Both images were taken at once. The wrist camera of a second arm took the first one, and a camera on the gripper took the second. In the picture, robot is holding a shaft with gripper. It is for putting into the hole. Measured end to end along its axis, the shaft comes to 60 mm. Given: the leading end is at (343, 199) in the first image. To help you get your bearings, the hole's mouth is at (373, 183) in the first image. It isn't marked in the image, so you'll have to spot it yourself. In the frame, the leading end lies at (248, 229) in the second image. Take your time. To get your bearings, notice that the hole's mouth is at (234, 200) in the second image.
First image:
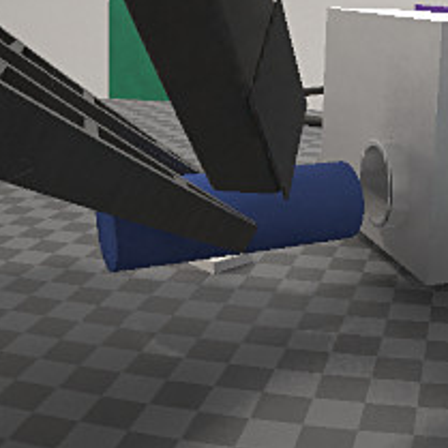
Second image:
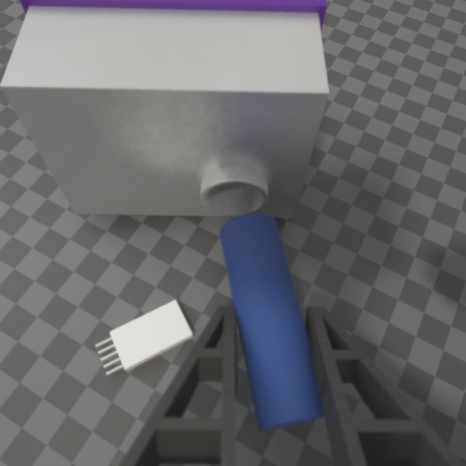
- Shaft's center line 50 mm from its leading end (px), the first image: (147, 222)
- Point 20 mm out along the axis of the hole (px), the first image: (298, 188)
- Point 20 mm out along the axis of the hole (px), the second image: (233, 254)
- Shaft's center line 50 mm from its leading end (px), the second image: (285, 385)
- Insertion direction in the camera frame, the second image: [0.01, -0.88, 0.47]
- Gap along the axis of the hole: 9.8 mm
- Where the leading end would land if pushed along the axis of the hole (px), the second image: (247, 204)
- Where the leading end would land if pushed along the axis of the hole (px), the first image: (380, 197)

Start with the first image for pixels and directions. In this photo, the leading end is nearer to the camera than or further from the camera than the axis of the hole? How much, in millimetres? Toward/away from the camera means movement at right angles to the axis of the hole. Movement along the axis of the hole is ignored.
Nearer, 3.8 mm

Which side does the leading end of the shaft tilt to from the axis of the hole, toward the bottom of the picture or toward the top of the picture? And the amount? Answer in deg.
Up, 2.6°

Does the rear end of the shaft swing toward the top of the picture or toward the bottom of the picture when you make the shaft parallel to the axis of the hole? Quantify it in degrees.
Up, 2.6°

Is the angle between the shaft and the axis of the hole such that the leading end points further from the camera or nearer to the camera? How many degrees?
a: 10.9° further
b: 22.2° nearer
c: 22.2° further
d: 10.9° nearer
a

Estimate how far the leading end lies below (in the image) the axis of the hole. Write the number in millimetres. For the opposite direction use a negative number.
3.5

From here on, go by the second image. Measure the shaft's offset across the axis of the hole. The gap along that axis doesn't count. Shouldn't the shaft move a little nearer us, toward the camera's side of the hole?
Yes
